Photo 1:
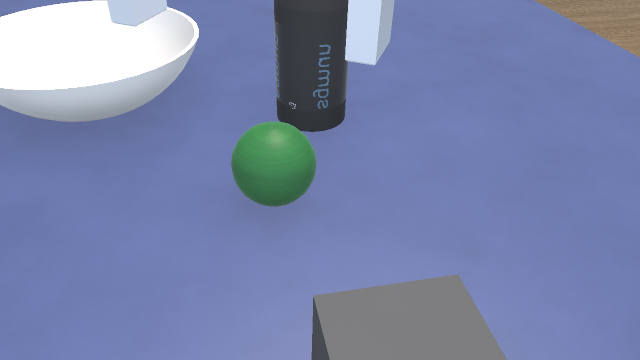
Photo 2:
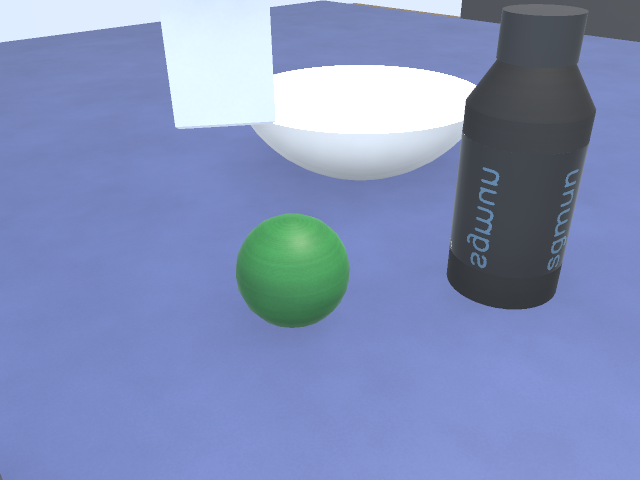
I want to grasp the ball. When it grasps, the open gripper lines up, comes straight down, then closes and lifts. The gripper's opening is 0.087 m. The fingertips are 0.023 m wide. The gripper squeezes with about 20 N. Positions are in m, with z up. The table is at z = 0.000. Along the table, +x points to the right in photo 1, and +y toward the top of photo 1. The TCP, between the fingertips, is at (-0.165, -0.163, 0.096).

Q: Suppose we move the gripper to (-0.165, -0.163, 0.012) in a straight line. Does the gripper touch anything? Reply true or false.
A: true
